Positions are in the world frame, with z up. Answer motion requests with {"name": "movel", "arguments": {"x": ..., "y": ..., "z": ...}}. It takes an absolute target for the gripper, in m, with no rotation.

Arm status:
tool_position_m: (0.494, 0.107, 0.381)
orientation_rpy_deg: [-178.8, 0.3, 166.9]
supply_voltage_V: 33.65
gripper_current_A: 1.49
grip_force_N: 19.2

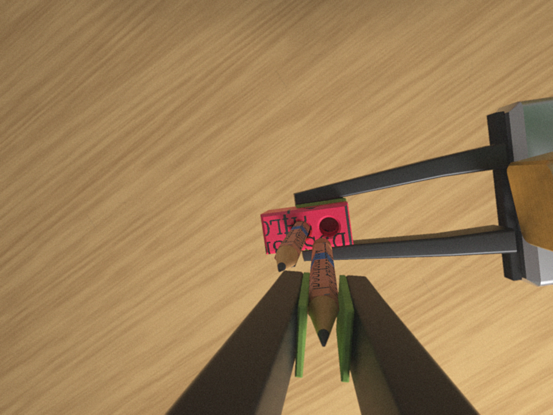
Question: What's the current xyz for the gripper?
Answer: (0.494, 0.107, 0.381)

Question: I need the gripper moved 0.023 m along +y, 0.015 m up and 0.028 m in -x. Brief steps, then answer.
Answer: Now at (0.494, 0.107, 0.381)
Move by (-0.028, 0.023, 0.015)
x: 0.494 - 0.028 = 0.466
y: 0.107 + 0.023 = 0.130
z: 0.381 + 0.015 = 0.396
Final answer: {"name": "movel", "arguments": {"x": 0.466, "y": 0.130, "z": 0.396}}

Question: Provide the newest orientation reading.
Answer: [-178.8, 0.3, 166.9]
